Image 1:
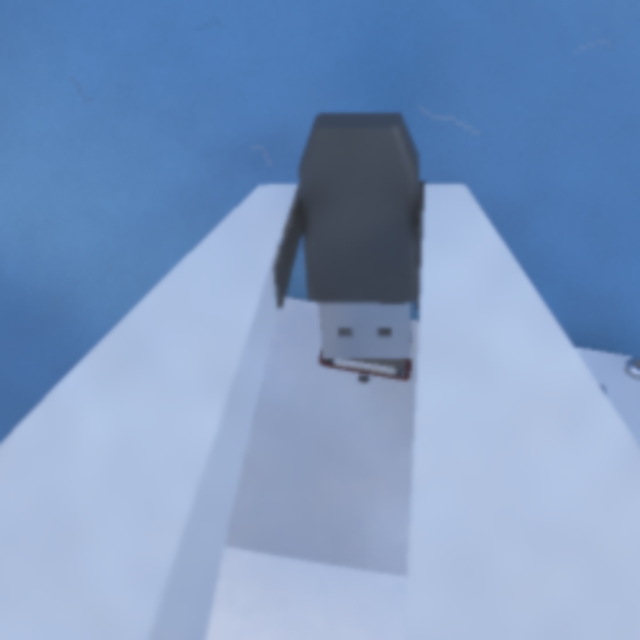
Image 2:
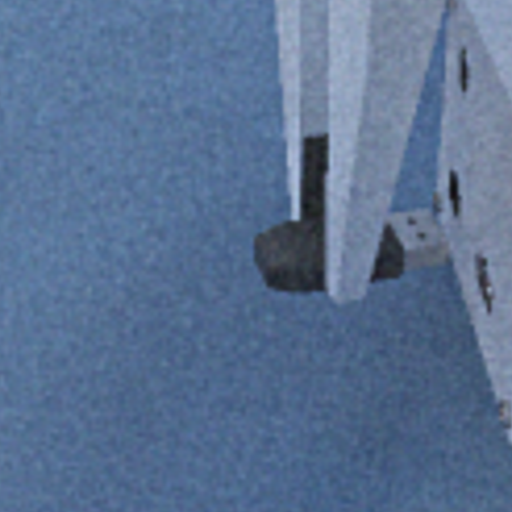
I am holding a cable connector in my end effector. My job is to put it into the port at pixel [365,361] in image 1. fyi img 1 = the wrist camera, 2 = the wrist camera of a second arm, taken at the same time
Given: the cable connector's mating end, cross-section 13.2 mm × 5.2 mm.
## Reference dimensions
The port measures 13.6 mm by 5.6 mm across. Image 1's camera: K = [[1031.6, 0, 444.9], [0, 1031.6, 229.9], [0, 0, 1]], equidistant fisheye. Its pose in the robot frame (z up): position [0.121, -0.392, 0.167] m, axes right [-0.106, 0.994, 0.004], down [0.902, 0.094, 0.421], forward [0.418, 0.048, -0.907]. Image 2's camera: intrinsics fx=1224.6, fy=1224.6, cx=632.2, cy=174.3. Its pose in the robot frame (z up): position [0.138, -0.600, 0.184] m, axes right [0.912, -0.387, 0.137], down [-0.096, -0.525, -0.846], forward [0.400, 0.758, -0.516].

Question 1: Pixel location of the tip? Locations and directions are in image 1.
(367, 349)

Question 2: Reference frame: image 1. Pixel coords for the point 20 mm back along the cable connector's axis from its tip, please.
(362, 232)

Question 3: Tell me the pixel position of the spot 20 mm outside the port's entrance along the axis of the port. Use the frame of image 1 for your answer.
(386, 257)

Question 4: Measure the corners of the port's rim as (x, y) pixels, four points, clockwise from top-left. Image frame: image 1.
(327, 346), (405, 359), (404, 377), (324, 363)

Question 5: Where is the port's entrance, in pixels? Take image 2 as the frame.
(484, 283)

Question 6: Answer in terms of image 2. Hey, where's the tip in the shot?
(438, 235)

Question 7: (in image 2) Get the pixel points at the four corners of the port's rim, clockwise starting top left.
(478, 255), (491, 291), (489, 312), (477, 275)

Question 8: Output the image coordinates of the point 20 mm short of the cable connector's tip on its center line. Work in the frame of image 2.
(345, 249)

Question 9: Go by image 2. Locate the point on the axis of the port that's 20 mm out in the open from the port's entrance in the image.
(392, 290)

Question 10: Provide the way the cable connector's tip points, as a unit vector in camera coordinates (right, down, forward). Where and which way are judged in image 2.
[0.86, -0.12, 0.50]

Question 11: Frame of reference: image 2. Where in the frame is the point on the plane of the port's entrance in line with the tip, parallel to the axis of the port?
(489, 232)

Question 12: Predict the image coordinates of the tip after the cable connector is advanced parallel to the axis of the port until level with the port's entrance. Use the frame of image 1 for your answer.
(356, 408)

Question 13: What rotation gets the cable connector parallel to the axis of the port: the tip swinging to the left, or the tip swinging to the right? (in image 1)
left

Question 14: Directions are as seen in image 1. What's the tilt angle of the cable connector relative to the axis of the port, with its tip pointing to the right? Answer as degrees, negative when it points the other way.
11

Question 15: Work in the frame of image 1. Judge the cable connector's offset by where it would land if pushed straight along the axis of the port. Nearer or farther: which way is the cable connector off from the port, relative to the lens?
Nearer

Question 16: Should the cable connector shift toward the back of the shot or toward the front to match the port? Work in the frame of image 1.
Toward the back

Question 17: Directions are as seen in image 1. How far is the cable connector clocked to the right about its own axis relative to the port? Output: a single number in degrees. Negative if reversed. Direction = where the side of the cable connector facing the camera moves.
0

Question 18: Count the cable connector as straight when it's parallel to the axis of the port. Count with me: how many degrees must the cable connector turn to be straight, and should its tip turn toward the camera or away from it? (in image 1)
3 degrees, toward the camera.

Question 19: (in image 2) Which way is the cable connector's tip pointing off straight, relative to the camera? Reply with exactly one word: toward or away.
away

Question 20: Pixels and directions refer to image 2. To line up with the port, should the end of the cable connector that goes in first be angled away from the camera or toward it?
toward
